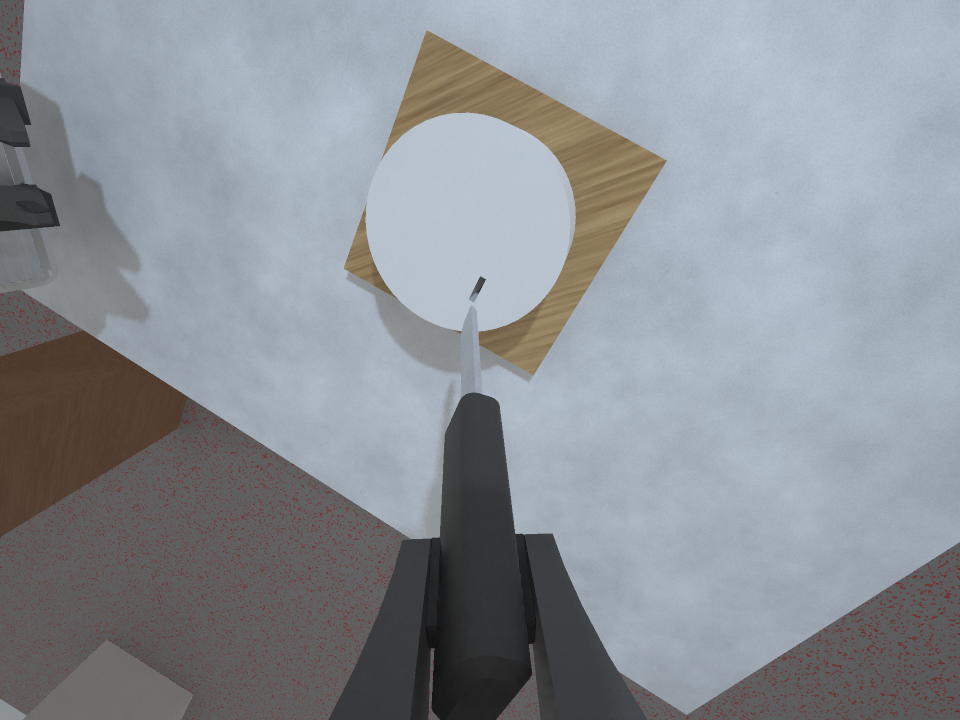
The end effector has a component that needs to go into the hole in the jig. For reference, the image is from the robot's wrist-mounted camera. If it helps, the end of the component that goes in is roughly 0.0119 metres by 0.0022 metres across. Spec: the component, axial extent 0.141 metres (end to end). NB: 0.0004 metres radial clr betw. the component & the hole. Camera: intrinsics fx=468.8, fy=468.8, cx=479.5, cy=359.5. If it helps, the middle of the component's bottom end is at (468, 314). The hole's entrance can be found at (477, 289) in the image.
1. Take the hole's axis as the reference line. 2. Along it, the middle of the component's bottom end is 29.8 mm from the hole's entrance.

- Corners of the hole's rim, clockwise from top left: (480, 276), (486, 279), (474, 302), (468, 299)
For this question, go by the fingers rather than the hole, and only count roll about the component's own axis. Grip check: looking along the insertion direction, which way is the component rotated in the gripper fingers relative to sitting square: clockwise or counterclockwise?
Clockwise
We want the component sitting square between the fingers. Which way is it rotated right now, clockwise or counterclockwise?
Right now it's rotated clockwise, by 23°.
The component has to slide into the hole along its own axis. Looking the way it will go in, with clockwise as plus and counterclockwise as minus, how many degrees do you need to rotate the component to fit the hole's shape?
+4°
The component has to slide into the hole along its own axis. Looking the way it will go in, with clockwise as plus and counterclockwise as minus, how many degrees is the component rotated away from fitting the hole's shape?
-4°
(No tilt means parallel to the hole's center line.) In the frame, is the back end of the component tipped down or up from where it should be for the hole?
down
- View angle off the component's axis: 24°
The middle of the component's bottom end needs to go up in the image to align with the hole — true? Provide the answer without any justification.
Yes
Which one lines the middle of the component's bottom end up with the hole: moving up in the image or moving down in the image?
Up
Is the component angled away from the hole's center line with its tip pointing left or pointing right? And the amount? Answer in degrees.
Left, 15°
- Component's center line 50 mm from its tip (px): (470, 379)
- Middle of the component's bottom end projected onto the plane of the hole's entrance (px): (484, 296)
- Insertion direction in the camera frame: [0.23, -0.37, 0.90]
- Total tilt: 17°
